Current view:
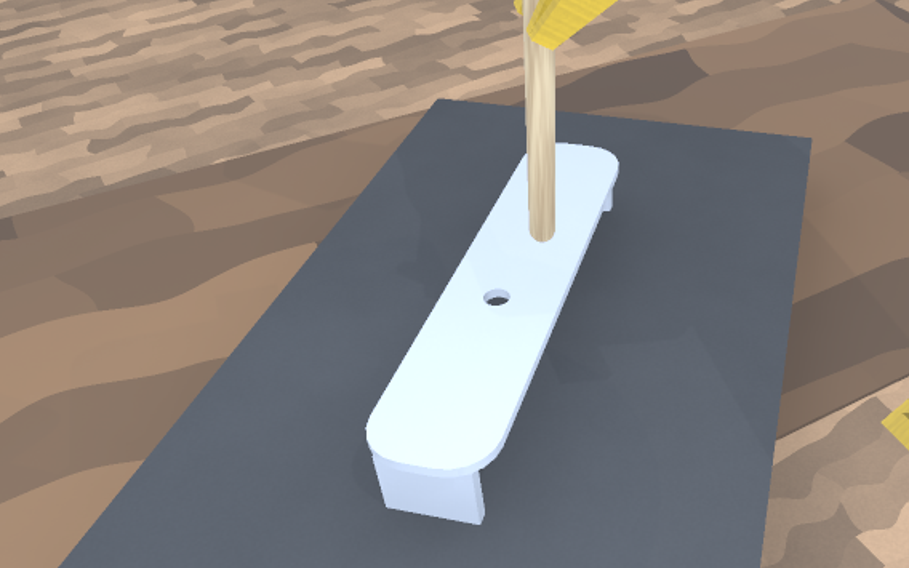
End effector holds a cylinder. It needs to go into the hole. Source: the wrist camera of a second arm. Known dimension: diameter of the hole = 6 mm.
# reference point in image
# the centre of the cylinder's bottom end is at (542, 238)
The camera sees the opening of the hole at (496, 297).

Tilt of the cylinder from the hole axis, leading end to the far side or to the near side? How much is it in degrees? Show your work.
Leading end at (542, 238)
30 mm back along its center line: (540, 125)
If it were straight, that would be at (533, 114)
The difference has a component of 9.9 px to the near side
At about 2.44 px/mm, that's 9.9 / 2.44 = 4.1 mm
Its upper end leans asin(4.1 / 30) = 8° that way, so its leading end points to the far side
Final answer: Far side, 8 degrees
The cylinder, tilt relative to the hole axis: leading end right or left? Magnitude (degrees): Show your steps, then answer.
Leading end at (542, 238)
30 mm back along its center line: (540, 125)
If it were straight, that would be at (533, 114)
The difference has a component of 5.4 px right
At about 5.08 px/mm, that's 5.4 / 5.08 = 1.1 mm
Its upper end leans asin(1.1 / 30) = 2° that way, so its leading end points left
Final answer: Left, 2 degrees
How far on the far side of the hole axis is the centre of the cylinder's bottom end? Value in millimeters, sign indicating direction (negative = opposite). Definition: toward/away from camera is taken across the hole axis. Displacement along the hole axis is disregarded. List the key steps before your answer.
Leading end at (542, 238), hole at (496, 297)
Gap along the axis ≈ 11.9 mm
Pushed straight in, it lands at (545, 281)
Its miss has a component of 12.0 px to the far side
Scale that way ≈ 2.72 px/mm
Offset = 12.0 / 2.72 = 4.4 mm
Final answer: +4.4
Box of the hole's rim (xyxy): [483, 288, 510, 305]
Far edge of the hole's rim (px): (496, 288)
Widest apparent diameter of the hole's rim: 27 px
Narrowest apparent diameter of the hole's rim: 17 px
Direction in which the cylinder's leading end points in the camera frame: [-0.05, 0.66, 0.75]
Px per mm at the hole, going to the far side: 2.8
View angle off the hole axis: 51 degrees
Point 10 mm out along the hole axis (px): (492, 261)
